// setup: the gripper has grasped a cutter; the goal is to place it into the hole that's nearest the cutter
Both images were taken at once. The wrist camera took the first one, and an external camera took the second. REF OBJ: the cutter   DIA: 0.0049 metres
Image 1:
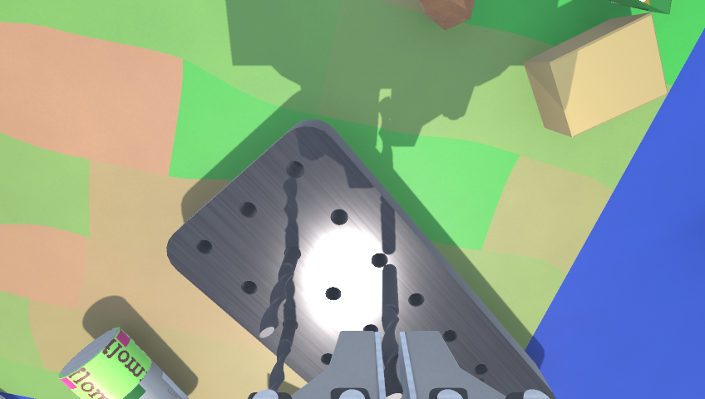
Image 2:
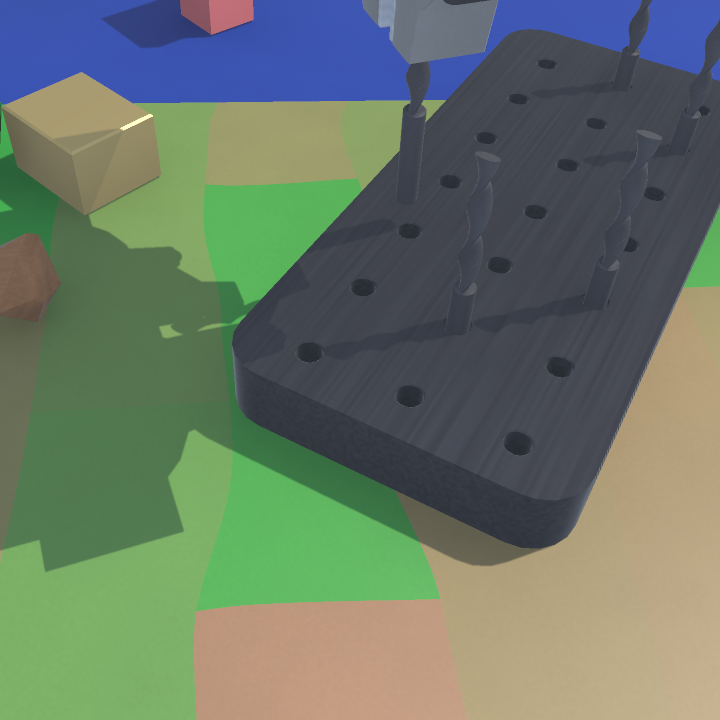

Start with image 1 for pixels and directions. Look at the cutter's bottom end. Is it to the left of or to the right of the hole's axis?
Right
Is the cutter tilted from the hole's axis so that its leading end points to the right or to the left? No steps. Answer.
Right
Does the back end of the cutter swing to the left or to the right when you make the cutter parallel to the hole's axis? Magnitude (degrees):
Right, 4°
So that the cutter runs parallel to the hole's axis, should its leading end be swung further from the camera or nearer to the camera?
Nearer
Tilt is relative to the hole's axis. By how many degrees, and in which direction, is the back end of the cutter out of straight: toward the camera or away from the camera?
3°, toward the camera
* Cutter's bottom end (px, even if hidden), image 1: [389, 269]
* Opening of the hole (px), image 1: [379, 260]
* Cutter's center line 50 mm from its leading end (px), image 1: [391, 379]
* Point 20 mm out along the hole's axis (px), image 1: [383, 292]
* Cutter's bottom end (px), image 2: [406, 199]
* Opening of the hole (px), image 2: [409, 230]
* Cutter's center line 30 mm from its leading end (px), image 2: [416, 87]
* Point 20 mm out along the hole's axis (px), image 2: [417, 157]
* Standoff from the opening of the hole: 7 mm
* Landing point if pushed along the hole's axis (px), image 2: [403, 222]
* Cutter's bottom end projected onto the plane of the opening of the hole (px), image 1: [388, 260]
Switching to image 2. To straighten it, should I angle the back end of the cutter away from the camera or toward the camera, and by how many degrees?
Away from the camera, 5 degrees
